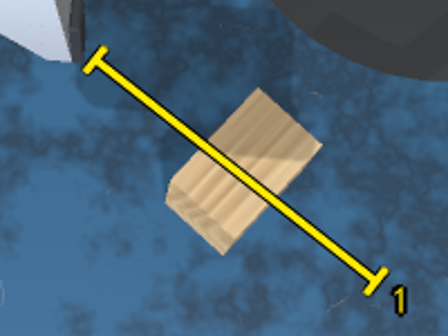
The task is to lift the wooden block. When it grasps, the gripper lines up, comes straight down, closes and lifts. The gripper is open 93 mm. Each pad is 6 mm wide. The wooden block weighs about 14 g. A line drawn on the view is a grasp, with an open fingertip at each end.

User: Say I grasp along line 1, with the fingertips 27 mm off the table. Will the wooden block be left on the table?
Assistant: No.
